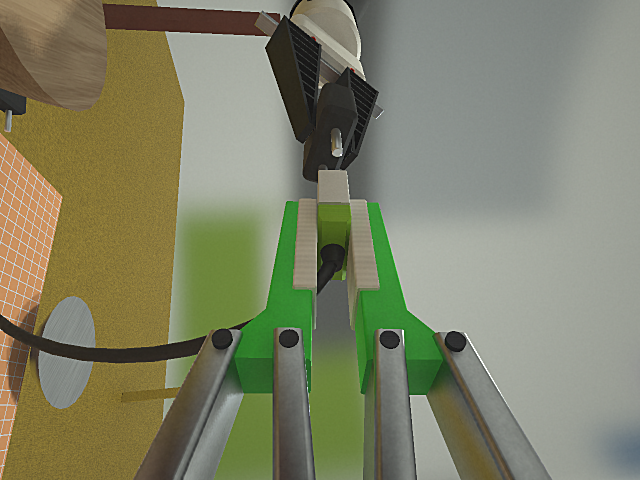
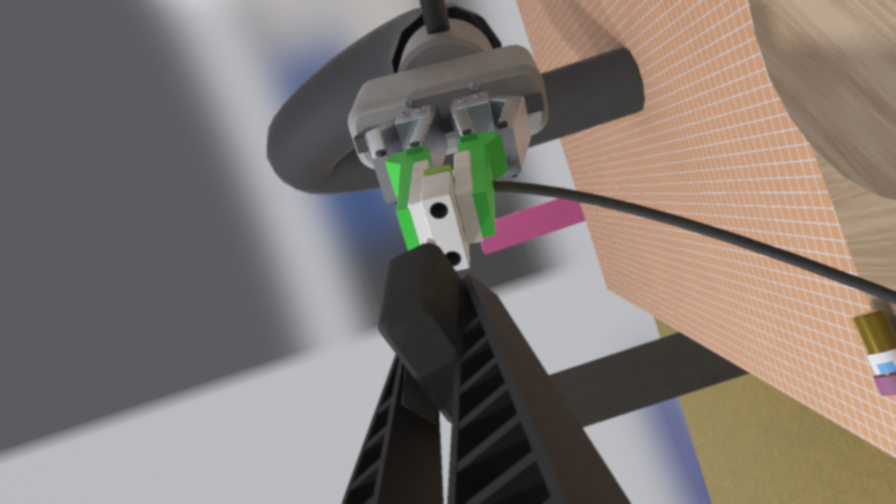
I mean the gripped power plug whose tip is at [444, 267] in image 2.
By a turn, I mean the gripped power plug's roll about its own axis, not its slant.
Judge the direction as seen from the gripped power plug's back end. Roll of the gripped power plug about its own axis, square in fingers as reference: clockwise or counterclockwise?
Clockwise
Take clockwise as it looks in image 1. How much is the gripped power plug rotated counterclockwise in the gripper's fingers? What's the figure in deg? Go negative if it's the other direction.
20
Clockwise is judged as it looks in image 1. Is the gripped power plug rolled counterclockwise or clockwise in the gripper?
Counterclockwise
